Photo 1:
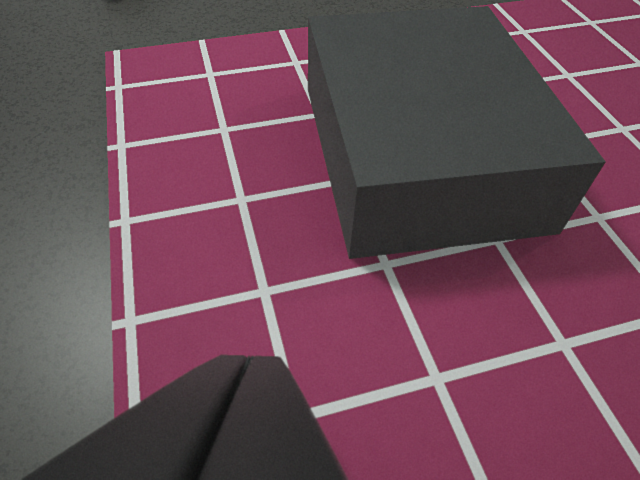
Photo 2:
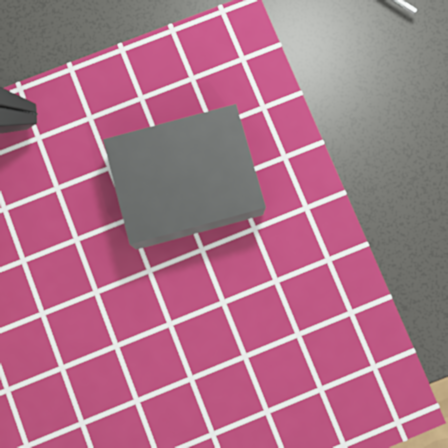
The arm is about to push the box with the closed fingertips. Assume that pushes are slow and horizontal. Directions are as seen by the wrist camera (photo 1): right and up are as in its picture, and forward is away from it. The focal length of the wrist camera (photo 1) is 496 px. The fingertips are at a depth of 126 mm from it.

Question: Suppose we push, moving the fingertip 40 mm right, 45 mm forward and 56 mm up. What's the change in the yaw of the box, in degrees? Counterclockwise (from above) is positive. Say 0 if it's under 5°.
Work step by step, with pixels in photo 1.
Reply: The push goes from (250, 385) to (385, 186).
In photo 1, it goes mostly up.
The center of mass is at (426, 118).
The push's line passes through the center of mass.
Pushing up, through the center of mass, slides it with almost no turn.
Answer: 0
